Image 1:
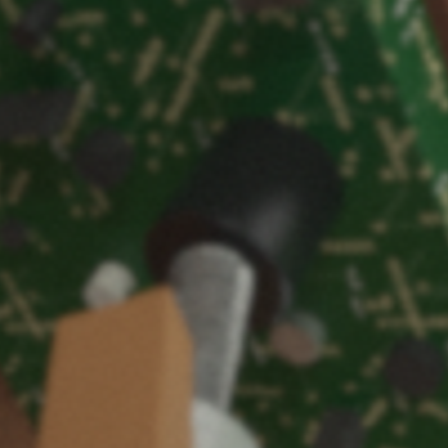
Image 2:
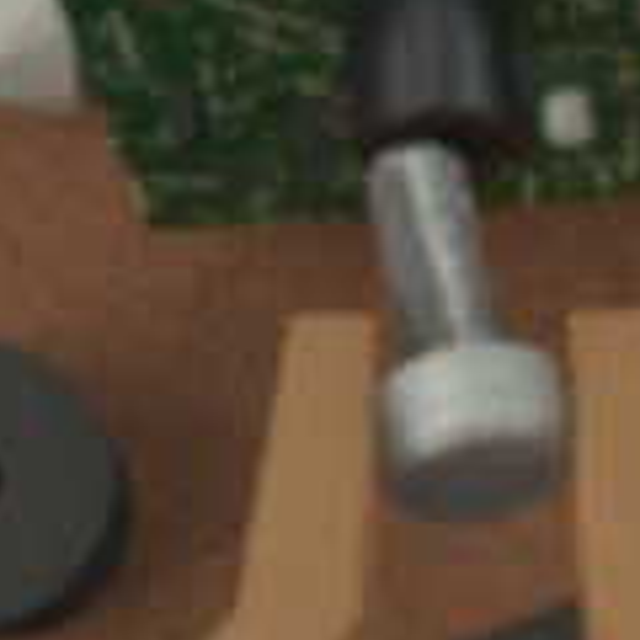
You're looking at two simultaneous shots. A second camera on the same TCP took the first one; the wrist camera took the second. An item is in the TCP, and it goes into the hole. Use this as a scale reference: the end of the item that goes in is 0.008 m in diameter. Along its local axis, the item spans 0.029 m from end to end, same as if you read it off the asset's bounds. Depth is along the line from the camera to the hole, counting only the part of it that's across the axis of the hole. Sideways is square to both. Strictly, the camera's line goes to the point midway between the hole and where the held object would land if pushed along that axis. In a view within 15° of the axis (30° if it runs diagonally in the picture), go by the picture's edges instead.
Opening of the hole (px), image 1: (213, 276)
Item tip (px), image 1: (212, 274)
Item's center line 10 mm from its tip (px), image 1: (195, 351)
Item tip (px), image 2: (413, 173)
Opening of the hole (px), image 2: (443, 150)
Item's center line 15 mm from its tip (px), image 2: (448, 324)
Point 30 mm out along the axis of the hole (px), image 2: (474, 496)
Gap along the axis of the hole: 3 mm
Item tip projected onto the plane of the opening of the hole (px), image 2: (411, 141)
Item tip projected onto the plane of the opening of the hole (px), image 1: (224, 255)
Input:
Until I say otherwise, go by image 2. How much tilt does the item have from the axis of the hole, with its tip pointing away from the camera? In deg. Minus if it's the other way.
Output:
13
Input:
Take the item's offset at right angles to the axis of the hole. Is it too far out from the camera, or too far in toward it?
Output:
Too far in toward the camera, 2 mm.
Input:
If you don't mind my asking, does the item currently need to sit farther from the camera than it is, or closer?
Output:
farther
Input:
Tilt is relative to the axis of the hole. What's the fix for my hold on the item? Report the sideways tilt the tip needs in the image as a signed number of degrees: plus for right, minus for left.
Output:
7°
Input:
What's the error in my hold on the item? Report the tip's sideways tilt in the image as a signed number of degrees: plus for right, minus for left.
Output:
-7°
